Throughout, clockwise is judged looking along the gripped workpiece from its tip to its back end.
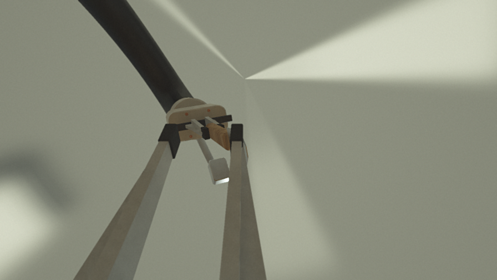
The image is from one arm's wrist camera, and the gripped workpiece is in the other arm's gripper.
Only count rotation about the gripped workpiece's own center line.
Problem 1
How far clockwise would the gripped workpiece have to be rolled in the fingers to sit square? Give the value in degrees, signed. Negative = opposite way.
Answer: 3
